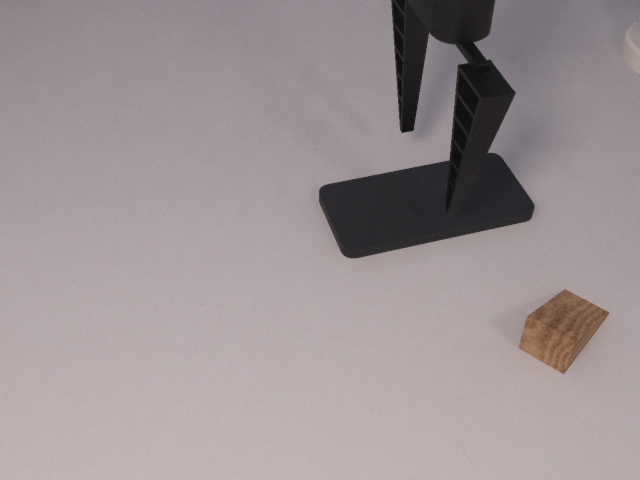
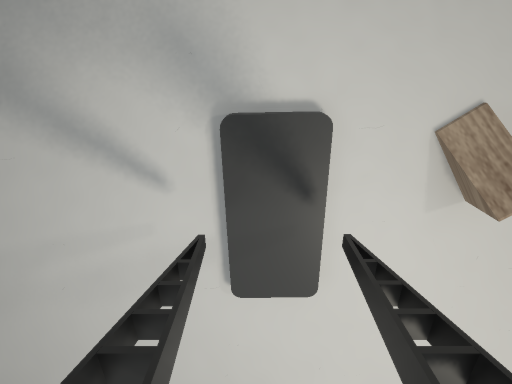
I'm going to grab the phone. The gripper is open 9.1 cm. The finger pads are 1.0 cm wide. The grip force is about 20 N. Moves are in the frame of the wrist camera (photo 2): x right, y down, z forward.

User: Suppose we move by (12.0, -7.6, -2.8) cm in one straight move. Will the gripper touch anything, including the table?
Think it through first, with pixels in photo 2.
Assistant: Path of the gripper's tip: (273, 240) to (491, 114)
Height above the table: 3.8 cm to 3.3 cm
Nothing is in the way.
Answer: No.
